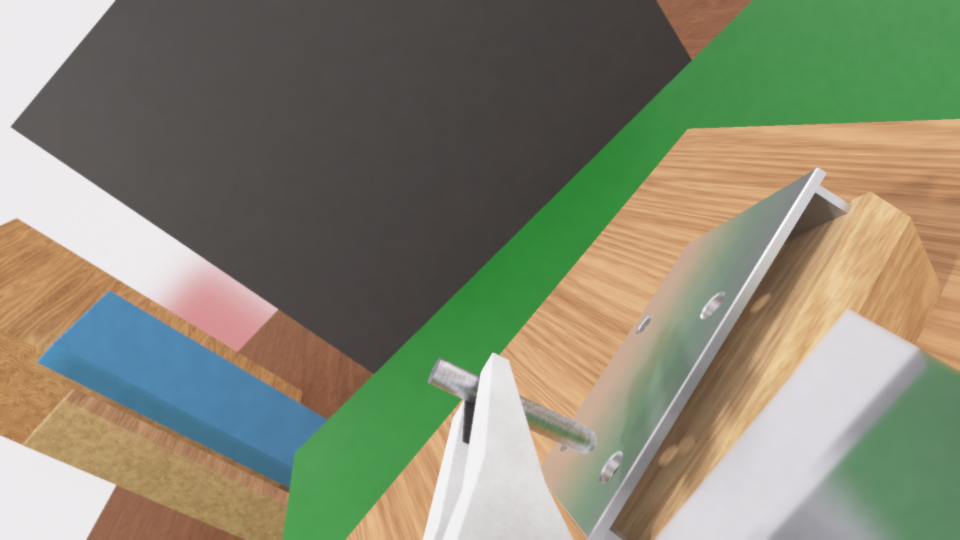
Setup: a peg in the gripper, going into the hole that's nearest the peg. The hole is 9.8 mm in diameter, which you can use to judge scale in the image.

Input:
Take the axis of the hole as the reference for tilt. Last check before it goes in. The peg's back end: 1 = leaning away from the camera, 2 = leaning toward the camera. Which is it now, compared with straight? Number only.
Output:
2
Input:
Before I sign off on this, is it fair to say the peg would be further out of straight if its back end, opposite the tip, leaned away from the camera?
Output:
No
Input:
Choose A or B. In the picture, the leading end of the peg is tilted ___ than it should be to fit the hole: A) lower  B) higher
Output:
B
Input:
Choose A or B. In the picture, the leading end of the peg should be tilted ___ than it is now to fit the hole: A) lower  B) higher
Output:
A
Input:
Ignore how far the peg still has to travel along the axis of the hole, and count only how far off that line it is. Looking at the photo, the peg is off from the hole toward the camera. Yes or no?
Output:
Yes
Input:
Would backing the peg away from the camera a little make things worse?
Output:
No
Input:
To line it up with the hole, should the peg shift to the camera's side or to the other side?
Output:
the other side
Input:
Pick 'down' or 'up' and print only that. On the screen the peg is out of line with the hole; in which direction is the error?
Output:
up
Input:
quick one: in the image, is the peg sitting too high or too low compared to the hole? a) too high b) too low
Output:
a
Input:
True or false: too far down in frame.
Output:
False
